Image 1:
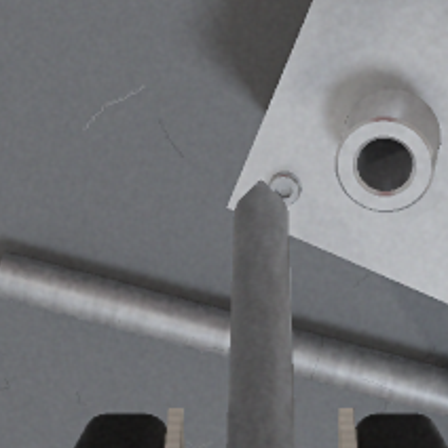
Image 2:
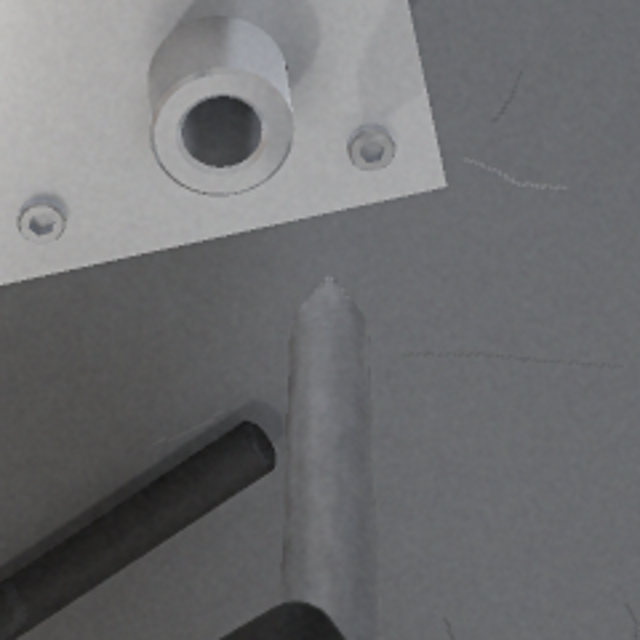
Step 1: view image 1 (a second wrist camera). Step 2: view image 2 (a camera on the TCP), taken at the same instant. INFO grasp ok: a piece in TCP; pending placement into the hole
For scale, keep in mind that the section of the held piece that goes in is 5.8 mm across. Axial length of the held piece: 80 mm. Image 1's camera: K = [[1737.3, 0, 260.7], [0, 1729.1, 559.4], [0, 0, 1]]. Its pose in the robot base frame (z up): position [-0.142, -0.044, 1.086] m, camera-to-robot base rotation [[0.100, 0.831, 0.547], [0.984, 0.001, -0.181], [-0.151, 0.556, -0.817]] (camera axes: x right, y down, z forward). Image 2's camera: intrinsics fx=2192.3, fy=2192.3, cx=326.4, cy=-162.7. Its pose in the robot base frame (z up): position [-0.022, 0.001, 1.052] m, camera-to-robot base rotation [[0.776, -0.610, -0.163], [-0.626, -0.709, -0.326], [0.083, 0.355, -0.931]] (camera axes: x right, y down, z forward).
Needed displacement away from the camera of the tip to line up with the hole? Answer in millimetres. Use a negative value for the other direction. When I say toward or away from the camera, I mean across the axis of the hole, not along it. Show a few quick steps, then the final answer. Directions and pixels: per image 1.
Image 1: tip at (261, 183), hole at (384, 166)
Image 2: tip at (329, 281), hole at (222, 134)
Let g be the gap along the axis, d the offset away from image 1's camera, and s the offset to the right in image 1
s ≈ -12.5 mm
In image 1 it looks 5.0 mm out along the axis: 0.37 g + 0.93 d + 0.08 s = 5.0
In image 2 it looks 12.0 mm out along the axis: 0.48 g - 0.21 d - 0.85 s = 12.0
Solving: g = 4.8 mm, d = 4.5 mm
Answer: -4.5

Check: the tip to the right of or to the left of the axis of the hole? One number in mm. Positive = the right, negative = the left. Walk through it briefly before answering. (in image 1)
Tip at (261, 183), hole at (384, 166)
Gap along the axis ≈ 4.9 mm
Pushed straight in, it lands at (267, 167)
Its miss has a component of 110.6 px to the left
Scale that way ≈ 8.87 px/mm
Offset = 110.6 / 8.87 = 12.5 mm
Answer: -12.5

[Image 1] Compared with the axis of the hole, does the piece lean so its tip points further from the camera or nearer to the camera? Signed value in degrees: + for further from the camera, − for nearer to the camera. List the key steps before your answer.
If it were straight, the piece would be seen about 24° from end-on
It's seen about 22° from end-on
Its rear end leans 24 - 22 = 2° nearer to the camera, so its tip points further from the camera
Answer: 2
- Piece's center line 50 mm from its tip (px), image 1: (261, 401)
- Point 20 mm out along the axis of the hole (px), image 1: (366, 238)
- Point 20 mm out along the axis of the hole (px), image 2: (233, 273)
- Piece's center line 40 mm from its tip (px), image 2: (329, 568)
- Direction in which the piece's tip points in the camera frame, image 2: [0.00, -0.24, 0.97]
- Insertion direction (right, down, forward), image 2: [-0.08, -0.36, 0.93]
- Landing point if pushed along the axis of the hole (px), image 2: (324, 248)

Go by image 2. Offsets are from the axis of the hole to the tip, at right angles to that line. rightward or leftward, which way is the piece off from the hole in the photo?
rightward

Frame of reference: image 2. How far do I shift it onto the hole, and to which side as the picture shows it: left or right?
6.9 mm to the left
